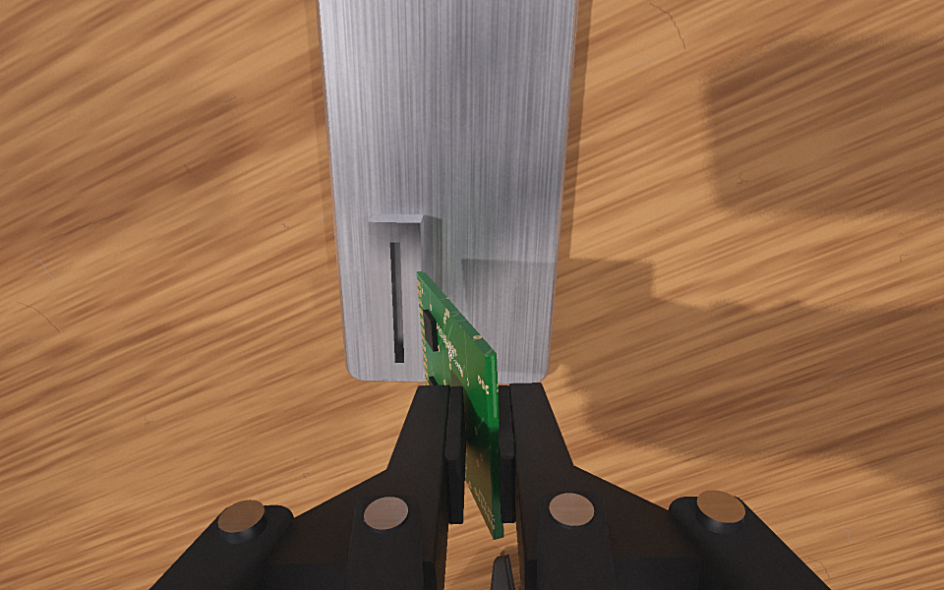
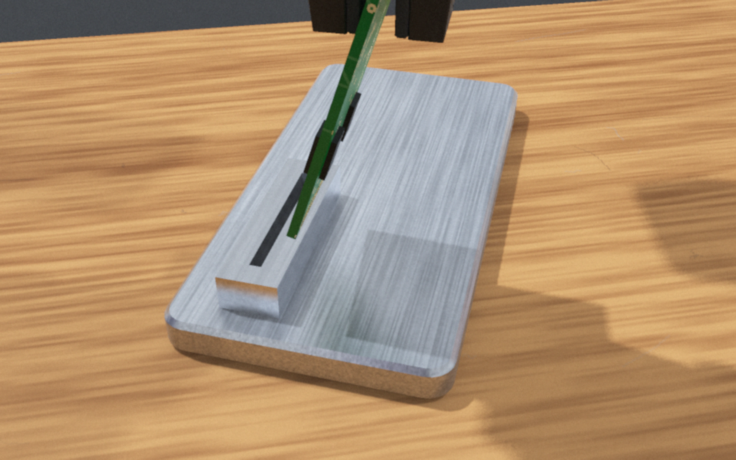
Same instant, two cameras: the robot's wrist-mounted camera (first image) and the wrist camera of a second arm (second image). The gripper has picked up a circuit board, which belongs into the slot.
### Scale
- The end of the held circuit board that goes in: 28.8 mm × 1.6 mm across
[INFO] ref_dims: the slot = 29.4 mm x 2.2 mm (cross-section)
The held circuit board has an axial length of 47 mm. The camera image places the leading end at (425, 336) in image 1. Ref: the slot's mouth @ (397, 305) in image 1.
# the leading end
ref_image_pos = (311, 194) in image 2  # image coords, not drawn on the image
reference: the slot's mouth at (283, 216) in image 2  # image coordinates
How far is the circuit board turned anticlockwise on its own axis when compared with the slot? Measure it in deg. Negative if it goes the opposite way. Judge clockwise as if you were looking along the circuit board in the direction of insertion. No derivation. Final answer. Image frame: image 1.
+3
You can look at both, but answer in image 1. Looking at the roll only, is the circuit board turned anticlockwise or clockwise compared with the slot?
Anticlockwise
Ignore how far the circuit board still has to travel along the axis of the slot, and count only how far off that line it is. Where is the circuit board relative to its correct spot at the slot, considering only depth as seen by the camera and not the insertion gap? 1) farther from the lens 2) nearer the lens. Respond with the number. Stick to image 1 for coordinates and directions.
1
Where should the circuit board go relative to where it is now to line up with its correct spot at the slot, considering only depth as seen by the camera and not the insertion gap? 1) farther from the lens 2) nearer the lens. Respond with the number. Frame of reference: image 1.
2
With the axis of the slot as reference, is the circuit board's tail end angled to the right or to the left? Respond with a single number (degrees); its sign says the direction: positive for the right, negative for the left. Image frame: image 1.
+15
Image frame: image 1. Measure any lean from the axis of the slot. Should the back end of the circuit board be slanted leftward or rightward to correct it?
It should be slanted leftward.
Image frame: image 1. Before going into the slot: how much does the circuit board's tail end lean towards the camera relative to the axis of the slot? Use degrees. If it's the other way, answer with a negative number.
+11
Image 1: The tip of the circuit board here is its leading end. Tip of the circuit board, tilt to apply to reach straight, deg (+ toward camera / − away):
11°
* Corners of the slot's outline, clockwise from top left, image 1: (389, 242), (400, 242), (404, 362), (394, 362)
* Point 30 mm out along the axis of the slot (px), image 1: (374, 374)
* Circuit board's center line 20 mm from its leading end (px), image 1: (448, 374)
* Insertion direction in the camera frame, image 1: [0.01, -0.39, 0.92]
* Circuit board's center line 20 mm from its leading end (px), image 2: (346, 95)
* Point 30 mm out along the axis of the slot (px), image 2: (272, 68)
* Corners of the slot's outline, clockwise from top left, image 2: (301, 172), (312, 174), (261, 267), (248, 264)
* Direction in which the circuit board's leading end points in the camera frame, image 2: [-0.32, 0.77, 0.55]
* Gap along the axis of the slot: 8.5 mm
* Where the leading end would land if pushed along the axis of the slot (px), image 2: (313, 233)
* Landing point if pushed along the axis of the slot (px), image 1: (428, 319)
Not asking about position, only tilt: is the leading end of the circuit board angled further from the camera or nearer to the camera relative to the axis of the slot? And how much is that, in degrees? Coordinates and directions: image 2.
0 degrees
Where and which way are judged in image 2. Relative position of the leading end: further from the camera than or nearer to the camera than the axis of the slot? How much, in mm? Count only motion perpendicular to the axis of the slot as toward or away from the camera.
5.6 mm nearer
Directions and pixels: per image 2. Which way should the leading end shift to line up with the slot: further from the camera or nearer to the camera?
Further
